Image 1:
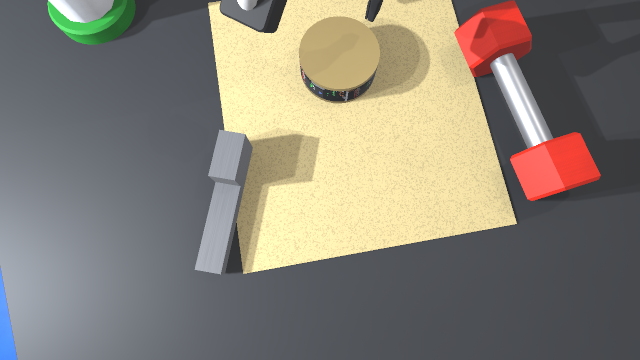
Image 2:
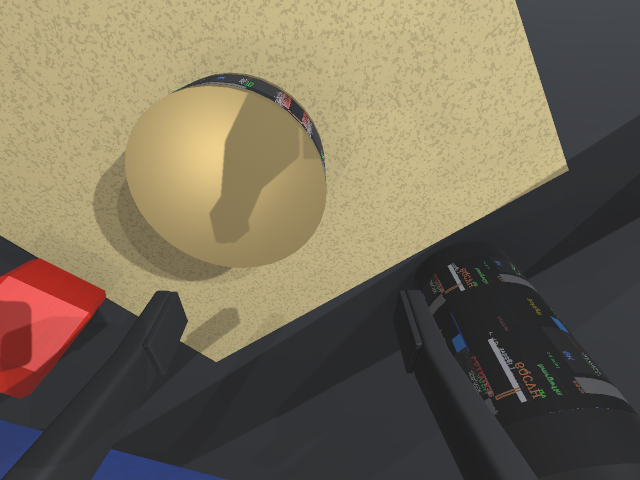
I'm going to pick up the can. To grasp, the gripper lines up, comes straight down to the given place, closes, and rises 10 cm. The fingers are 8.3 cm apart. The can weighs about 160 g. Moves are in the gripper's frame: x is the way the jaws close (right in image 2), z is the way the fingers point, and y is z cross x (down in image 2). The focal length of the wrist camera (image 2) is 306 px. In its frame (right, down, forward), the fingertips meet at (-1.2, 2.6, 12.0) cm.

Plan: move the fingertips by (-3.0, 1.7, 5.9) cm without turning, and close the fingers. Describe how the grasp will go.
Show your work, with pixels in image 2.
Open fingertips: (174, 249) and (318, 249)
Their height above the table: 1.4 cm
Way in: clear.
The fingers overlap it by 2.1 cm from their tips.
They meet a corner or a slope.
That's too steep for friction to hold.
Answer: It slips out as the fingers close.
